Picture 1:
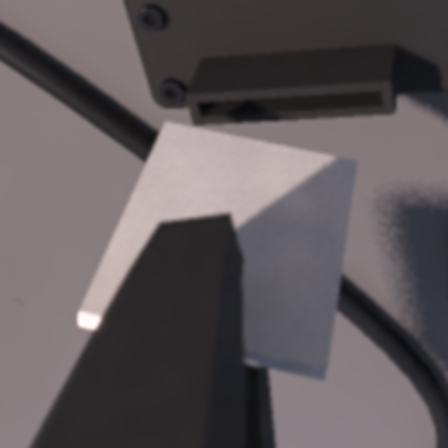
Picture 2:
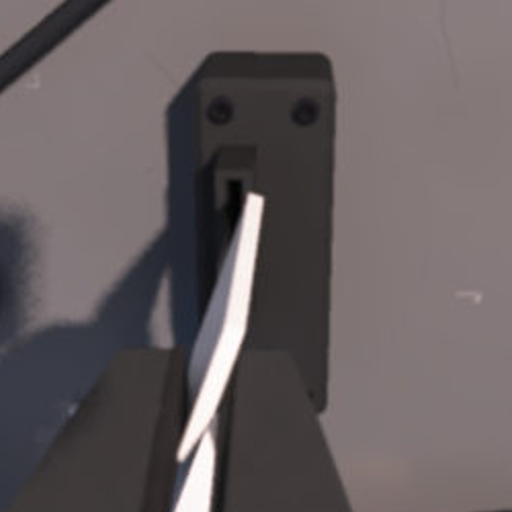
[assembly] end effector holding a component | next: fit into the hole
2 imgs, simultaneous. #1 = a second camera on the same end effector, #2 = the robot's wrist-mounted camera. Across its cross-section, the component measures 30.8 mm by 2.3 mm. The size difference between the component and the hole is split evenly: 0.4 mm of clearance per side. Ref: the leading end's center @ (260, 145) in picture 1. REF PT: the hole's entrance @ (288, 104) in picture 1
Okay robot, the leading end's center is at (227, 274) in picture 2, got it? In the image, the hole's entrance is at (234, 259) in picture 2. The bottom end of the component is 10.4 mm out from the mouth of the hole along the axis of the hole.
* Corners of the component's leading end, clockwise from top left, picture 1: (165, 120), (357, 160), (355, 171), (164, 131)
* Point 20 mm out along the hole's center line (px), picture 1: (265, 182)
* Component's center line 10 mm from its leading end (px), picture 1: (247, 188)
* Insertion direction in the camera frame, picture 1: [0.17, -0.47, 0.87]
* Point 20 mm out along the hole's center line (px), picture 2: (226, 321)
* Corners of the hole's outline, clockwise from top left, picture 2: (225, 178), (242, 179), (243, 335), (227, 335)
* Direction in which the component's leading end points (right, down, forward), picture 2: [0.05, -0.31, 0.95]
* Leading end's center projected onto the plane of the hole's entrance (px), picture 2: (231, 245)
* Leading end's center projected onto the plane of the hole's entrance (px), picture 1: (272, 107)

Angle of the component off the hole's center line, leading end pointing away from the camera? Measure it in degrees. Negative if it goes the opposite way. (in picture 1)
-1

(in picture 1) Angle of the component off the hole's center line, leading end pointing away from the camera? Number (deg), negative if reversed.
-1

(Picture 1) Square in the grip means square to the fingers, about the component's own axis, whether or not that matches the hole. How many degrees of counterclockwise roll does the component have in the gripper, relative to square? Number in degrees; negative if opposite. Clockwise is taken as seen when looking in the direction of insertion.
-18

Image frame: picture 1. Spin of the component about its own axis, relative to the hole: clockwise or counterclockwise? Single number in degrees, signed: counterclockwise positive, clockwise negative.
-18

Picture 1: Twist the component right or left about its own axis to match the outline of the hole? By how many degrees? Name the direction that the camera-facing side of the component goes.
18° left

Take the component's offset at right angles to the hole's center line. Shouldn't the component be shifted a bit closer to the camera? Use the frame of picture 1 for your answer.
Yes

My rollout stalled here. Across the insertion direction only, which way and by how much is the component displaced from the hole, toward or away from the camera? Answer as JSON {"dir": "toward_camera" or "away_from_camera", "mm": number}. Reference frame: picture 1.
{"dir": "away_from_camera", "mm": 1.7}
